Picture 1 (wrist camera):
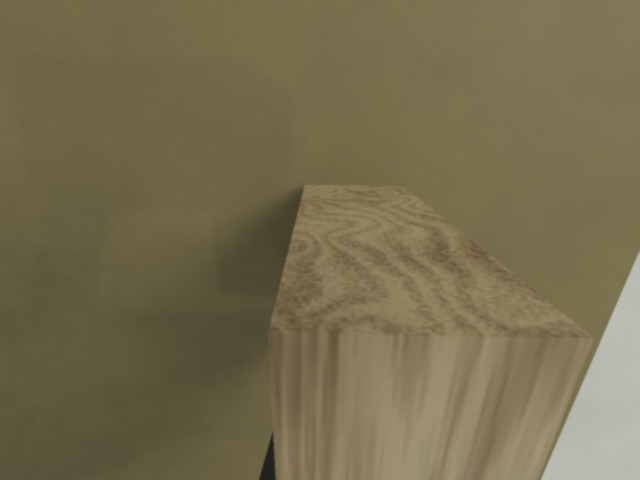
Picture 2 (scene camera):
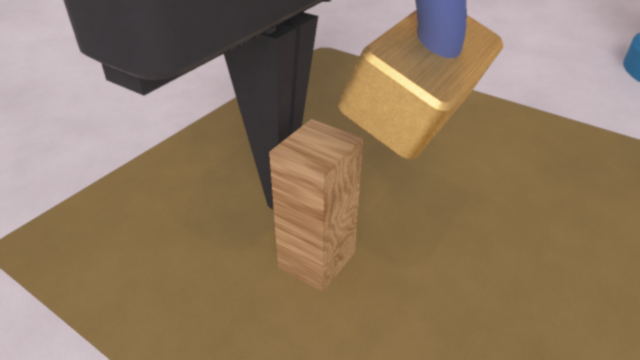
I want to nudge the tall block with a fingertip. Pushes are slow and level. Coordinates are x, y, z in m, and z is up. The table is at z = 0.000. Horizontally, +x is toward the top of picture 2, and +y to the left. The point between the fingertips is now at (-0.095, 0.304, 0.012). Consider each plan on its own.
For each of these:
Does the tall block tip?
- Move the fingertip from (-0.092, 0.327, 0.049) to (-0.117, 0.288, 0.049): Yes
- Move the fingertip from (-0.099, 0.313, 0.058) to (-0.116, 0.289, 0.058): Yes
